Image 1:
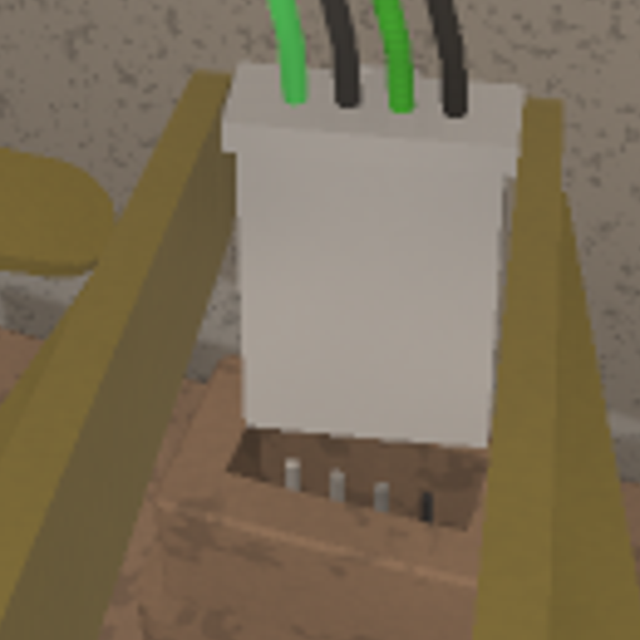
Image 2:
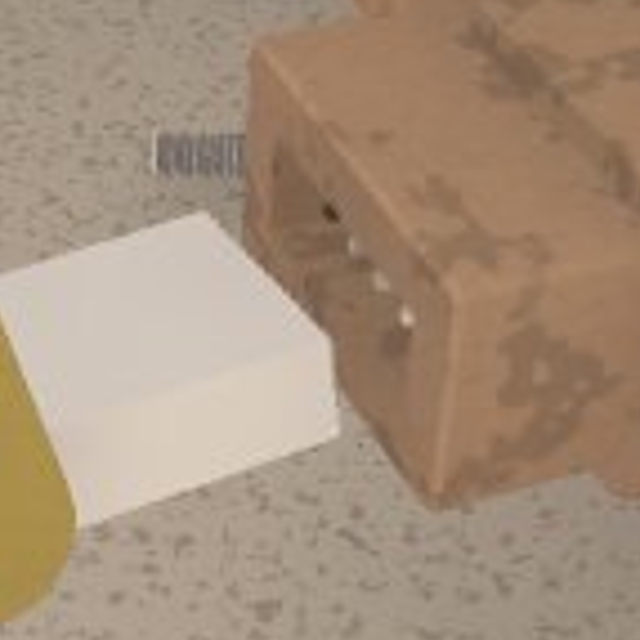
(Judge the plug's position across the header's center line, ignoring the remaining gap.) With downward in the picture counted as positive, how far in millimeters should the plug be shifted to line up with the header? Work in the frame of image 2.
-1.5 mm

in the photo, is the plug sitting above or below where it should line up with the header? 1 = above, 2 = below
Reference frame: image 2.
2

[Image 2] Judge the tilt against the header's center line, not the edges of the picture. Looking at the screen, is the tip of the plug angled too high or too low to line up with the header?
Too high

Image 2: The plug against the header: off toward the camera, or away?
away

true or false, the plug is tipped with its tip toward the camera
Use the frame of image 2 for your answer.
true

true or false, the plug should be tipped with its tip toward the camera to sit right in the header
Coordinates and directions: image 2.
false

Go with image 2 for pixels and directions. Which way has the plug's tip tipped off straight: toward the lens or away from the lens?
Toward the lens, by 3.0°.
